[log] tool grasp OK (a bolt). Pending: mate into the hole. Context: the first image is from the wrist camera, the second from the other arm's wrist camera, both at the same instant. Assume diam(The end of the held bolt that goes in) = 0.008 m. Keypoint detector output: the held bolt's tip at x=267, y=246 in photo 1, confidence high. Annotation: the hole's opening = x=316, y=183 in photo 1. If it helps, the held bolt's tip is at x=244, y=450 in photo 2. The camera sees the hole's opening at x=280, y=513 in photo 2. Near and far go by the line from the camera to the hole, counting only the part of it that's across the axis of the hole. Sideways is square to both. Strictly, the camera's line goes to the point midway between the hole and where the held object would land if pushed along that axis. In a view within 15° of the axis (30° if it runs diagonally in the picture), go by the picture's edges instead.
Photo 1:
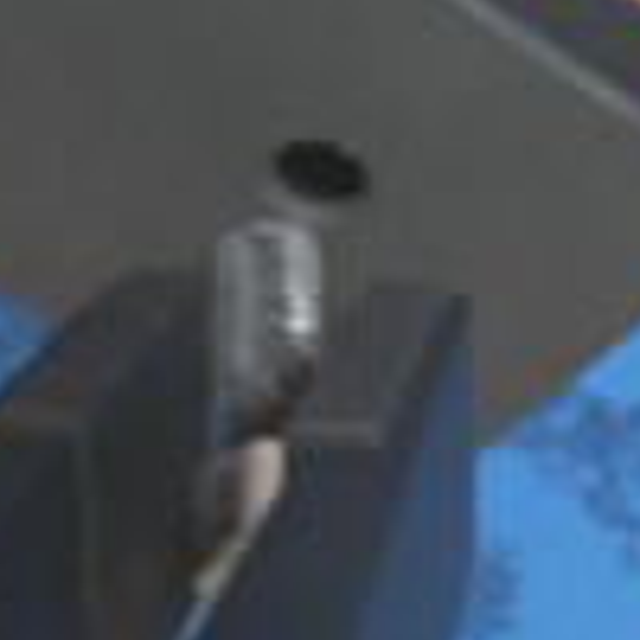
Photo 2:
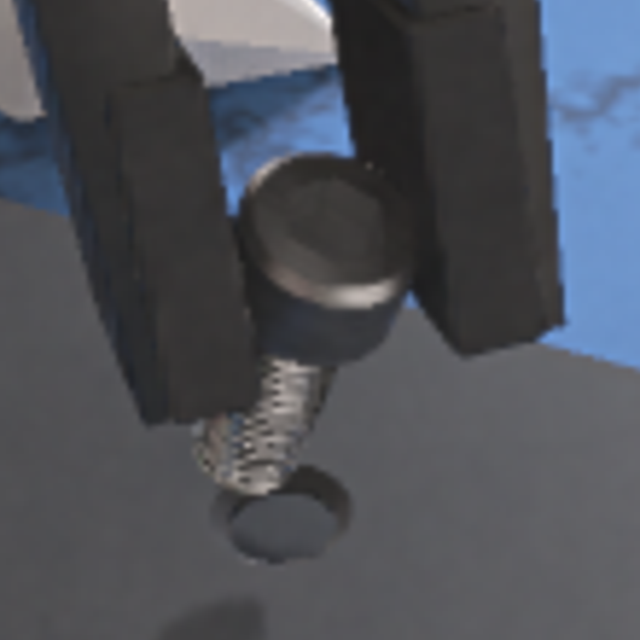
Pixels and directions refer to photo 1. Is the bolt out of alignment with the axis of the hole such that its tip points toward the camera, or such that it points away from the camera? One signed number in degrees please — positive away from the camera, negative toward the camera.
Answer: -10
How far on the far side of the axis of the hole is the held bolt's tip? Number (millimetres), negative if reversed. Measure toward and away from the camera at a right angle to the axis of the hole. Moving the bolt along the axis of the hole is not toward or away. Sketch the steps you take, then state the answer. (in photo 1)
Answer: Photo 1: tip at x=267, y=246, hole at x=316, y=183
Photo 2: tip at x=244, y=450, hole at x=280, y=513
Let g be the gap along the axis, d the offset away from photo 1's camera, and s the offset to the right in photo 1
s ≈ -1.9 mm
In photo 1 it looks 6.1 mm out along the axis: 0.7 g + 0.71 d + 0.01 s = 6.1
In photo 2 it looks 4.9 mm out along the axis: 0.7 g - 0.69 d - 0.17 s = 4.9
Solving: g = 7.6 mm, d = 1.1 mm
Answer: 1.1
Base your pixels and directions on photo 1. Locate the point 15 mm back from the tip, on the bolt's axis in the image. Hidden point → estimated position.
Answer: x=271, y=412
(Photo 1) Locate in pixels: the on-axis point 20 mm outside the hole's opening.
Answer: x=249, y=357
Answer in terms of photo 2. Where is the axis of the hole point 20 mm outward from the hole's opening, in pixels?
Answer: x=256, y=313
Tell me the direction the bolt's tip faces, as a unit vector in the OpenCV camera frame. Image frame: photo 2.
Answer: [-0.22, 0.51, 0.83]
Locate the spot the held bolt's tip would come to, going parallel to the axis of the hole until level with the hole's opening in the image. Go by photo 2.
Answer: x=253, y=522
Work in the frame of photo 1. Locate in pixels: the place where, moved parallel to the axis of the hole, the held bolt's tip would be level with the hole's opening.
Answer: x=292, y=185
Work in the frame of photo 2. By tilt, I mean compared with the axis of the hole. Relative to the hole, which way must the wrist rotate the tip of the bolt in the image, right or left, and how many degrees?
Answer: Right, 16 degrees
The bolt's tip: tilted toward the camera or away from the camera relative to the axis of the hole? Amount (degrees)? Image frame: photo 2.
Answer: 15 degrees away
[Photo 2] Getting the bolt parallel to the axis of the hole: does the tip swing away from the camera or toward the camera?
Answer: toward
